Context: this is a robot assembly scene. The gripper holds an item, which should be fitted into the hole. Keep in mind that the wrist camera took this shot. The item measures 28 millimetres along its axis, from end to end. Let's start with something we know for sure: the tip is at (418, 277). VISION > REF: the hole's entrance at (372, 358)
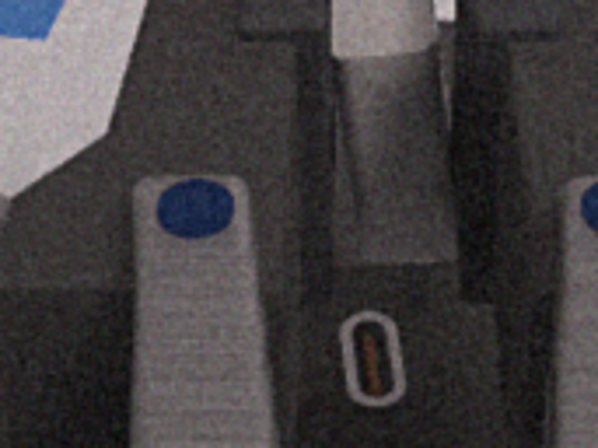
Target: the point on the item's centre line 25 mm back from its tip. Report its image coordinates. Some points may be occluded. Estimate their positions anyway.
(385, 43)
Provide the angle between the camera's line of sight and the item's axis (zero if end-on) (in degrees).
45°
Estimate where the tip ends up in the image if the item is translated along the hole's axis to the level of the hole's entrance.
(416, 357)
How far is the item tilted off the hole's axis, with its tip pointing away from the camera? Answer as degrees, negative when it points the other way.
1
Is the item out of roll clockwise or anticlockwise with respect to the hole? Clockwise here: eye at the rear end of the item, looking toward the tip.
clockwise
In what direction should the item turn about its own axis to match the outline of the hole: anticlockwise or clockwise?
anticlockwise
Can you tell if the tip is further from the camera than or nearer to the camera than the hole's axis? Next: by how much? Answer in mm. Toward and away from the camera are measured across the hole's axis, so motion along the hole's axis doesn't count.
0 mm
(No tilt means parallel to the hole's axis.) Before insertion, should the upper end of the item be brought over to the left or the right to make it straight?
right
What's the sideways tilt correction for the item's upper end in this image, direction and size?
Right, 7°
